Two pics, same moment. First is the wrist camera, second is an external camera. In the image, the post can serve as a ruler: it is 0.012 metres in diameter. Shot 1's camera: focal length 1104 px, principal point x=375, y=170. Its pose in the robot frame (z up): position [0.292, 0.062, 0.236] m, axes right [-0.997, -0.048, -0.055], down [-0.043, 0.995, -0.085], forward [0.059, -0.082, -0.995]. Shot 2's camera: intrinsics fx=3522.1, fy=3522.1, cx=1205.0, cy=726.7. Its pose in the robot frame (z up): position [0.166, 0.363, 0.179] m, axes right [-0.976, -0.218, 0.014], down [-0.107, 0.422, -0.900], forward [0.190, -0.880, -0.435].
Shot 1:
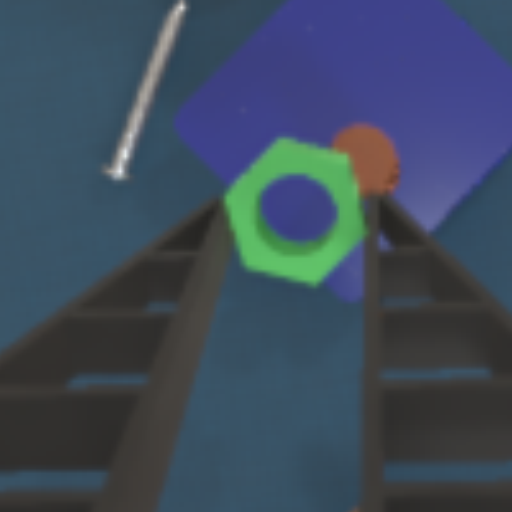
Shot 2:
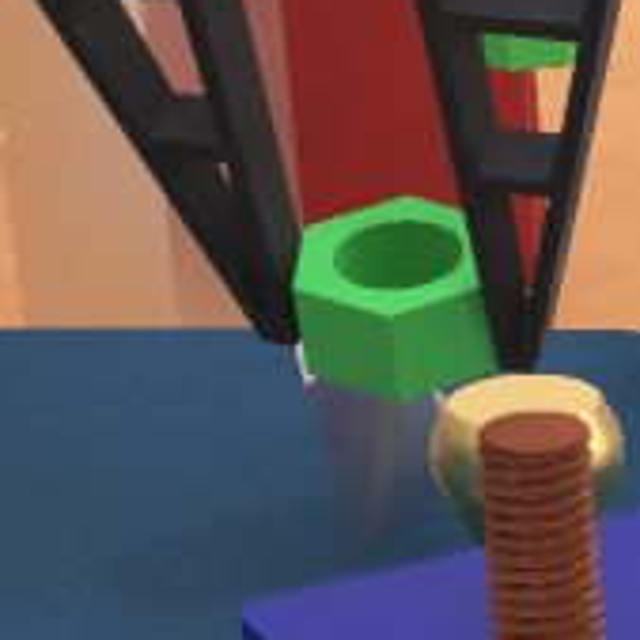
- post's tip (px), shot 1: x=361, y=158
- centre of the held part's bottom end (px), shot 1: x=300, y=203
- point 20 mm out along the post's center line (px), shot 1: x=352, y=146
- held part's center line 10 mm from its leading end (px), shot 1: x=295, y=215
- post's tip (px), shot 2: x=533, y=428
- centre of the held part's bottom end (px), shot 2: x=410, y=341
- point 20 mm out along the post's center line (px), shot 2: x=519, y=243
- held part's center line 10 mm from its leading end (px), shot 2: x=398, y=256
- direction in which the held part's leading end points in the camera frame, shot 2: [-0.03, 0.77, 0.64]
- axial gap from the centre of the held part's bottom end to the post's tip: 11.7 mm
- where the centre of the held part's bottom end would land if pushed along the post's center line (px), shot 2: x=420, y=451
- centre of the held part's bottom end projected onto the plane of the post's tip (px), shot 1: x=308, y=207
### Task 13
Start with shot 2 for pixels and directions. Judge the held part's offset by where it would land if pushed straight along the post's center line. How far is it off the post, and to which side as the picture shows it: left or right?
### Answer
11.5 mm to the left
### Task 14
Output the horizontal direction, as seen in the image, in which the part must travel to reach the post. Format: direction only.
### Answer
right
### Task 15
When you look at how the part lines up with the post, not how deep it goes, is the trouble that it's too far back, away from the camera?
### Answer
No
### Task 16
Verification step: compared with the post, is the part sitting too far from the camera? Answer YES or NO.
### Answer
NO
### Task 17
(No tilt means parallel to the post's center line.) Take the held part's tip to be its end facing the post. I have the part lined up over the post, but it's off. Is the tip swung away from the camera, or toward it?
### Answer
Away from the camera.
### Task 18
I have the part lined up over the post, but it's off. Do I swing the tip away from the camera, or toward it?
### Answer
Toward the camera.
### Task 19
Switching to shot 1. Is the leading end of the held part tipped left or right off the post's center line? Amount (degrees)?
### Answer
left, 3.1°
